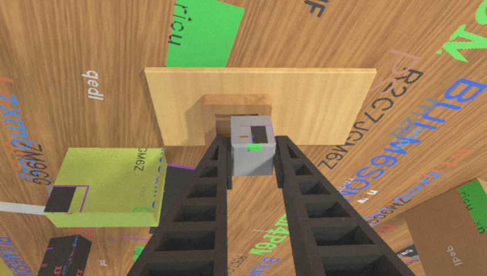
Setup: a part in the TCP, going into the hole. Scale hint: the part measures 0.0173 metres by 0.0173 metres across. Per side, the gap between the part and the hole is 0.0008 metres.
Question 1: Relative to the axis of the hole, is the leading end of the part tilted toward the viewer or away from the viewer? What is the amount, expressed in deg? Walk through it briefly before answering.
If it were straight, the part would be seen about 50° from end-on
It's seen about 36° from end-on
Its tail end leans 50 - 36 = 14° toward the viewer, so its leading end points away from the viewer
Answer: away, 14°
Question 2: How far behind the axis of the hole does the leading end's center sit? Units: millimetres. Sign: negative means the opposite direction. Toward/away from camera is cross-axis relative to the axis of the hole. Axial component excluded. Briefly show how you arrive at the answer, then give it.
Leading end at [249, 130], hole at [236, 128]
Gap along the axis ≈ 2.0 mm
Pushed straight in, it lands at [249, 127]
Its miss has a component of 0.2 px toward the viewer
Scale that way ≈ 1.42 px/mm
Offset = 0.2 / 1.42 = 0.1 mm
Answer: -0.1
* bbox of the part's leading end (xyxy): [232, 116, 267, 144]
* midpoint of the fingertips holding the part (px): [251, 142]
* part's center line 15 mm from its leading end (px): [252, 151]
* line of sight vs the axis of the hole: 49°
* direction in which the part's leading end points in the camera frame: [-0.05, -0.61, 0.79]
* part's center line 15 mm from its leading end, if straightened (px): [251, 157]
